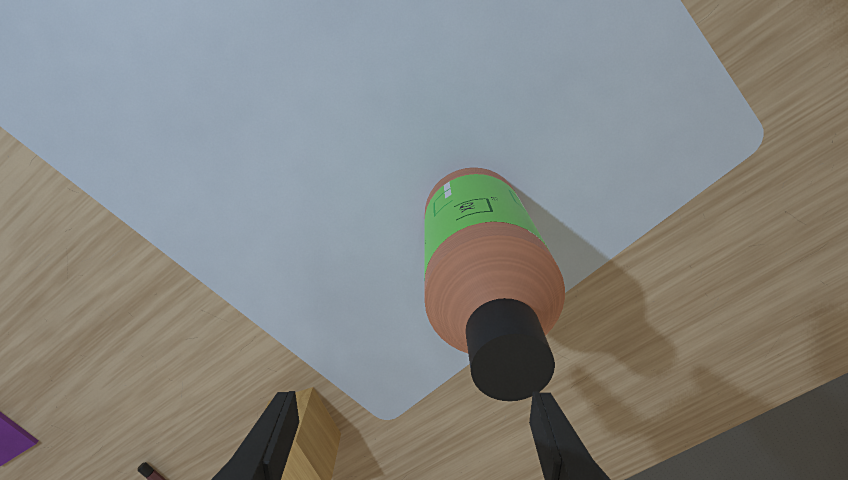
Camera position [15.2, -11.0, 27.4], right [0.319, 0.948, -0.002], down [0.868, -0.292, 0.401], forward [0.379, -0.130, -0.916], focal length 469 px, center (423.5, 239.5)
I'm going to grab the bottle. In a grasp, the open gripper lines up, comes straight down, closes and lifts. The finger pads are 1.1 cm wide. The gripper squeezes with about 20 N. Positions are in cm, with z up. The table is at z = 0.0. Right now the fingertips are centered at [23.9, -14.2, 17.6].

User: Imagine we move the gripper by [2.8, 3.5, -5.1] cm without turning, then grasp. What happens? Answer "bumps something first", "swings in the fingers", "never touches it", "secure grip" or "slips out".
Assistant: secure grip

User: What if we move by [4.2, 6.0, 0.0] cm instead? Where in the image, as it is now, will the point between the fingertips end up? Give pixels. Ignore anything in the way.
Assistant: [660, 462]

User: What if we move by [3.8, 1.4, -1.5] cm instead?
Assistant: [492, 447]

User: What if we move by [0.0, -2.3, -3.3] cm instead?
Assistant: [353, 351]
